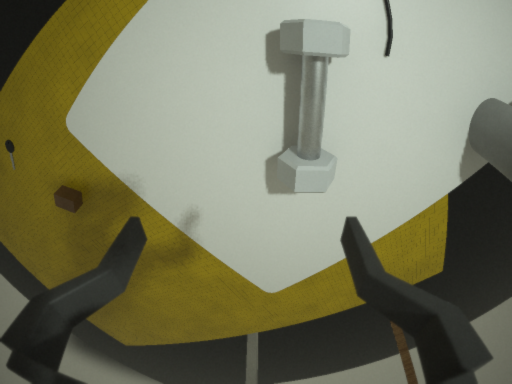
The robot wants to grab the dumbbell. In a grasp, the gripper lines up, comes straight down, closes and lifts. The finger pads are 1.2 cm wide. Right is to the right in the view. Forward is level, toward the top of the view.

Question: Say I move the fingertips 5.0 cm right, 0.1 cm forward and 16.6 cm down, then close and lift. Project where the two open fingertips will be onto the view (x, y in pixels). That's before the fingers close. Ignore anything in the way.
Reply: [265, 107] and [344, 109]

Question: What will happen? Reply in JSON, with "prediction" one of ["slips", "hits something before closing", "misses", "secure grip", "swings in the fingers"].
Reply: {"prediction": "secure grip"}

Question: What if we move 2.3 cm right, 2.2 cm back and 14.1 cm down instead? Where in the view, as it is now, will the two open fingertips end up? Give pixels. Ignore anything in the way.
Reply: [235, 139] and [320, 139]

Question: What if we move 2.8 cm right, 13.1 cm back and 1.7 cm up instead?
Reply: [233, 377] and [337, 373]
